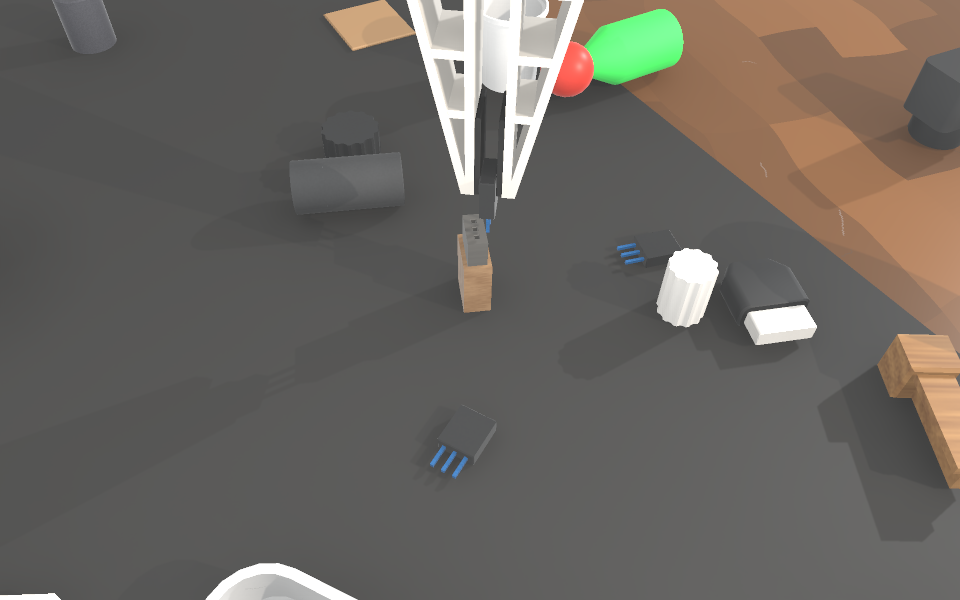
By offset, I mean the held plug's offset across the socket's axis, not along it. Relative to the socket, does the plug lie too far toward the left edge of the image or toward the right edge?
It lies too far toward the right edge.
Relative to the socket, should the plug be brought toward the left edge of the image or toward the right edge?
It should be brought toward the left edge.
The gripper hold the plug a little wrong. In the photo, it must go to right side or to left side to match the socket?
Left side
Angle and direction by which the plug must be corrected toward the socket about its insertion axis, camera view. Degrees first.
15° counterclockwise
